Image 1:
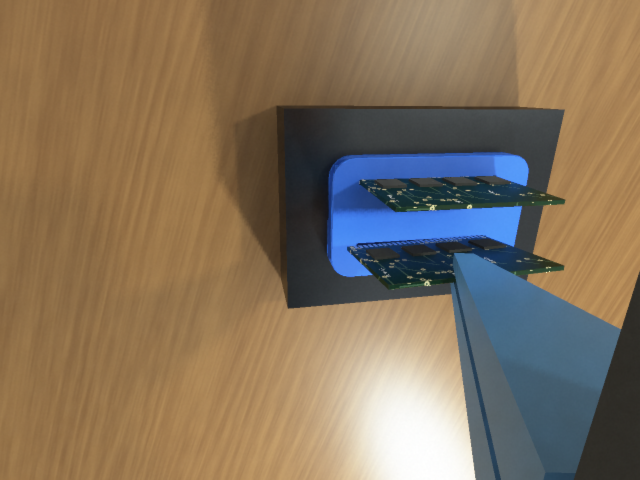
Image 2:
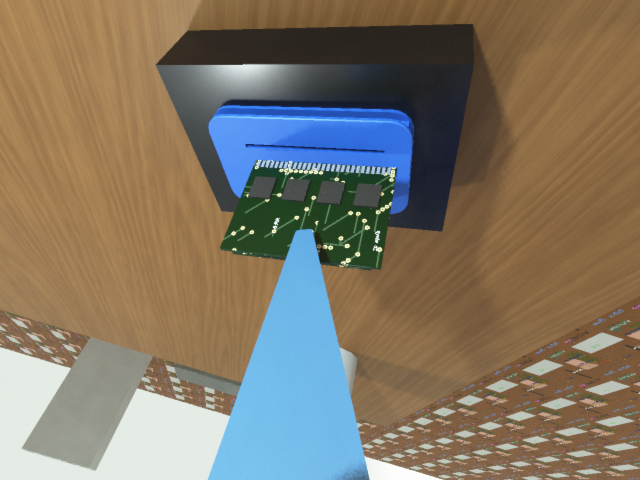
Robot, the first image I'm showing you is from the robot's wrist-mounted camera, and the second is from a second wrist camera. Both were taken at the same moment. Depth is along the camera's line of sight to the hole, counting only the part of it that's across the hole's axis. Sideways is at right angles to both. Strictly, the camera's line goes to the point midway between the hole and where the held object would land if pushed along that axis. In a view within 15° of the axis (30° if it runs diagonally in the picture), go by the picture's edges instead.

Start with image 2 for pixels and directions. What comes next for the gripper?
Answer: Tilt the gripped part's back end 7 degrees closer to the camera, pivoting on its leading end. Move the gripped part 7 mm left. Then slide it straight in.
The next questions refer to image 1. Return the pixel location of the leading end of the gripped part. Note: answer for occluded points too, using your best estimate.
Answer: (416, 242)
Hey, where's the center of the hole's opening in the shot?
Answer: (423, 241)
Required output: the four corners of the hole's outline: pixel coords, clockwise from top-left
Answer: (357, 243), (485, 235), (484, 239), (357, 247)
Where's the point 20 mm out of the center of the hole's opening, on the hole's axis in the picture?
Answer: (445, 260)
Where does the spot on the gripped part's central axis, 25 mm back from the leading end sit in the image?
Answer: (448, 259)
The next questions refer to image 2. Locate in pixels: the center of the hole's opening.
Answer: (312, 149)
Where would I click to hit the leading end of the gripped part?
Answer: (323, 164)
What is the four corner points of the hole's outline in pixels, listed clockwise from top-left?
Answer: (246, 143), (383, 150), (382, 154), (247, 147)
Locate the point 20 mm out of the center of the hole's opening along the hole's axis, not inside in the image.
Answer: (299, 182)
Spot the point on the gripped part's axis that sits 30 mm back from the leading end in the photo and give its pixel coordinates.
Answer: (305, 225)
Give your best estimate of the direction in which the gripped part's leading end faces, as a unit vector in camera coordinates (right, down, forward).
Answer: [0.22, -0.84, 0.50]
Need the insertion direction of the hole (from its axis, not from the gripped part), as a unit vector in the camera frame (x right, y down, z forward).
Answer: [0.22, -0.77, 0.60]
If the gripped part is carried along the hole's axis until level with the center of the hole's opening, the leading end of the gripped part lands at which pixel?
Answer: (326, 154)
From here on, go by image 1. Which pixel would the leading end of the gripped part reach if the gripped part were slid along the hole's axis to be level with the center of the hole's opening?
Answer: (410, 236)
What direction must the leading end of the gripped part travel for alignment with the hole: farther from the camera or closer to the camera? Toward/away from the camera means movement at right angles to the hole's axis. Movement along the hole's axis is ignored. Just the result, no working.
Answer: Farther
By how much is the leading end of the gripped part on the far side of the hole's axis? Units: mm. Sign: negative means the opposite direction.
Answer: -6
